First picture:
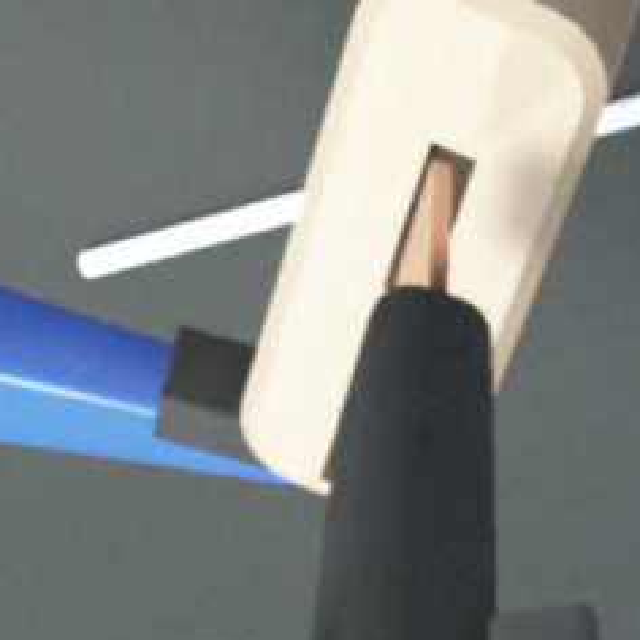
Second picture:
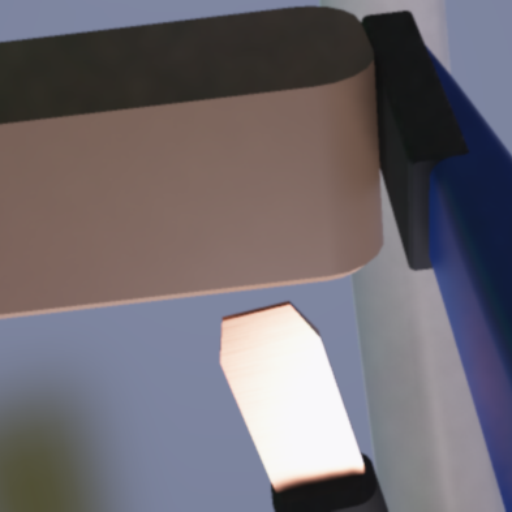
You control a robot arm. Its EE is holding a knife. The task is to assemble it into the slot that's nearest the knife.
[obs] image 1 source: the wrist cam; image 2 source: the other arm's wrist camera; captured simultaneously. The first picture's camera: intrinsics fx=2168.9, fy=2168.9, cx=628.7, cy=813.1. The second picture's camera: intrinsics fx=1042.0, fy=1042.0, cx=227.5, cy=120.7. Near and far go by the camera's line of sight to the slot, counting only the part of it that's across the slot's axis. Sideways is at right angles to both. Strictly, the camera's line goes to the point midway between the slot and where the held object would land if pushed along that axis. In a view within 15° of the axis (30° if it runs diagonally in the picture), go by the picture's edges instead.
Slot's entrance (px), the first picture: (428, 225)
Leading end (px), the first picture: (422, 207)
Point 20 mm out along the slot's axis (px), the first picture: (389, 315)
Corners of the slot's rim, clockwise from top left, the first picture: (430, 140), (477, 160), (426, 306), (381, 288)
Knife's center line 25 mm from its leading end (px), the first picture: (417, 301)
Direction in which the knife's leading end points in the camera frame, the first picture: [-0.06, -0.58, 0.81]
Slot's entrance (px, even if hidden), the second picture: (187, 247)
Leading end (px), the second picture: (255, 311)
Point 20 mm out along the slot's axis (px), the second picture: (204, 356)
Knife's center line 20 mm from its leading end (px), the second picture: (288, 396)
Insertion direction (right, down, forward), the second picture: [-0.11, -0.89, -0.44]
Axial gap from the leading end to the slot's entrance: 12.1 mm
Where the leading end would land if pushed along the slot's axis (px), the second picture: (247, 242)
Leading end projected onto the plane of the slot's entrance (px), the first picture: (445, 156)

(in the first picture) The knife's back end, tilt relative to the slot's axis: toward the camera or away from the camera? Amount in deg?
Toward, 11 deg

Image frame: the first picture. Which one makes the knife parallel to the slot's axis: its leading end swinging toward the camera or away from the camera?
Toward

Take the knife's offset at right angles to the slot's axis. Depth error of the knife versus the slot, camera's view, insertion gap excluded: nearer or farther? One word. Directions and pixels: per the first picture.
nearer

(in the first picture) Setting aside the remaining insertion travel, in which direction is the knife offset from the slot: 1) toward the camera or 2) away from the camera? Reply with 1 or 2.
1

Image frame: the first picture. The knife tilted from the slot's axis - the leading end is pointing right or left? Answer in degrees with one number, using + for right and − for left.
-7

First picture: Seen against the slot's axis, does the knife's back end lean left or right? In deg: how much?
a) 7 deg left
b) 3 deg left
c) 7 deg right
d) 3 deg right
c

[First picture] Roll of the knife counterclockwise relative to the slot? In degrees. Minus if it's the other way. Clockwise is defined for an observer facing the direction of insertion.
+1

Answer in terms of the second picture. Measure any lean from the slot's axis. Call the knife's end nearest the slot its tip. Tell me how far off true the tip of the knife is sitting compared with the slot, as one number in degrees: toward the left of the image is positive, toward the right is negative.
11°

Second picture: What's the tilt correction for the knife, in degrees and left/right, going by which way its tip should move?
11° right
